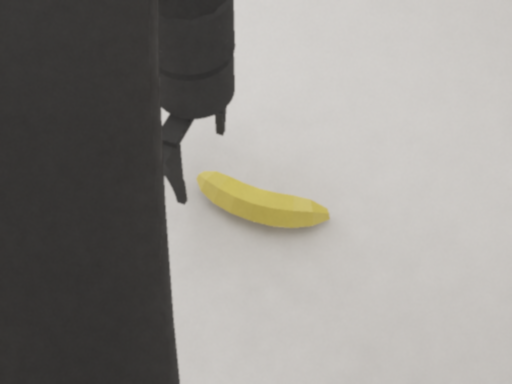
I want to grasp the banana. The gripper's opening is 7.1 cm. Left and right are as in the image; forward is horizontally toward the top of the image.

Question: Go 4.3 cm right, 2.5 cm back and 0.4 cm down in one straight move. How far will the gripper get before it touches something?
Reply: All the way
